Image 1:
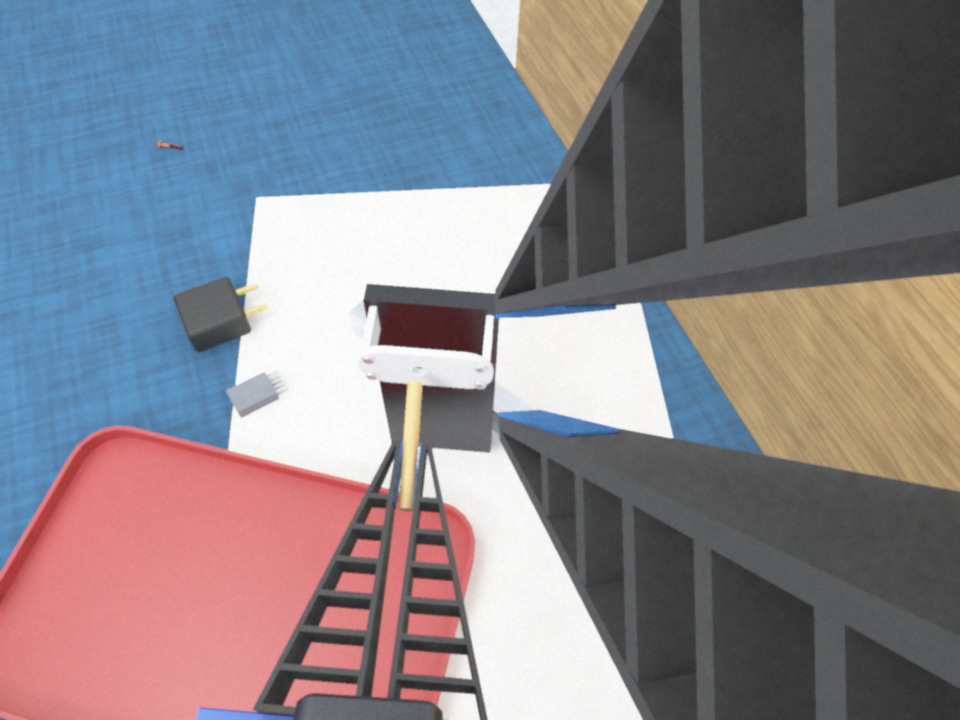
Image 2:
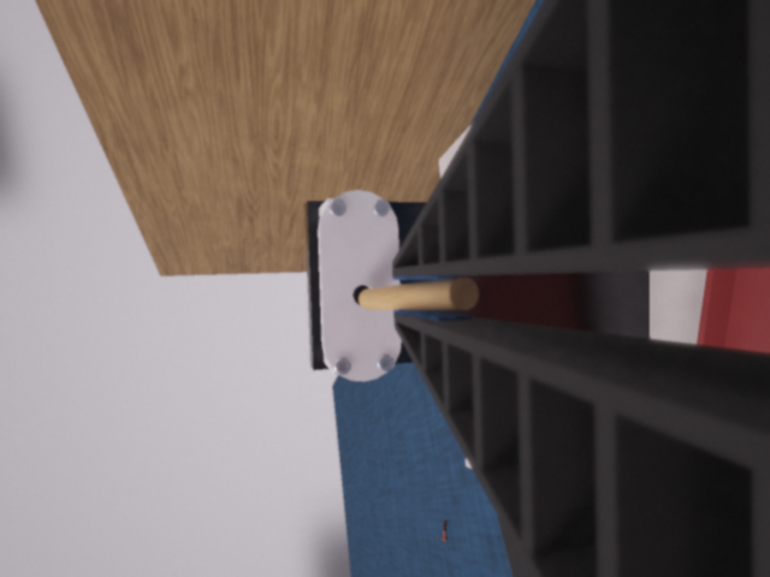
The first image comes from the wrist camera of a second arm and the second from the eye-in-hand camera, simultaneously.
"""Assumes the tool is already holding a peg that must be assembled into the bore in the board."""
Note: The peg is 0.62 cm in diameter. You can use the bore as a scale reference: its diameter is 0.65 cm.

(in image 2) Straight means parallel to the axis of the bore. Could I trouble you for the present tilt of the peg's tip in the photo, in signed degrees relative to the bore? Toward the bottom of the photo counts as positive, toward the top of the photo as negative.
+4°
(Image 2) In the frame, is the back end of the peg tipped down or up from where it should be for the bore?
up
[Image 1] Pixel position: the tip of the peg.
[414, 383]
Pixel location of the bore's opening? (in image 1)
[419, 371]
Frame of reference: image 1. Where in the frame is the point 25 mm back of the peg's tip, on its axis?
[411, 438]
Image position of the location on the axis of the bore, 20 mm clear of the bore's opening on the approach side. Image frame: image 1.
[413, 411]
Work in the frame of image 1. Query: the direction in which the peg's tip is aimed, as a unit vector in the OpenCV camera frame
[0.02, -0.89, 0.45]
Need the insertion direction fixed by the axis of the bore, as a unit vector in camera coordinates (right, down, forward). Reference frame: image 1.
[0.08, -0.84, 0.53]
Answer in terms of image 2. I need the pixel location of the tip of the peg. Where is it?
[369, 299]
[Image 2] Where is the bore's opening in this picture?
[363, 295]
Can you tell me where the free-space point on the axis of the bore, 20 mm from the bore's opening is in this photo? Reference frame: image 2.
[380, 298]
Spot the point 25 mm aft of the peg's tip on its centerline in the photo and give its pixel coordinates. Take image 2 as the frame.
[401, 297]
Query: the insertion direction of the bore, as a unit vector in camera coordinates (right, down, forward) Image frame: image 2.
[-0.26, -0.03, 0.97]
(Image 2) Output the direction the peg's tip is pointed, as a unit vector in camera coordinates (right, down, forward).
[-0.35, 0.04, 0.94]
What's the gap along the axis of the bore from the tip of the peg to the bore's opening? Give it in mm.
6.5 mm
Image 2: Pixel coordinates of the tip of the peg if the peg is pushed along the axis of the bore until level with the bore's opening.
[364, 298]
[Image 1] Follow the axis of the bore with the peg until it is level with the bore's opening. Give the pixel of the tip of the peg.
[416, 371]
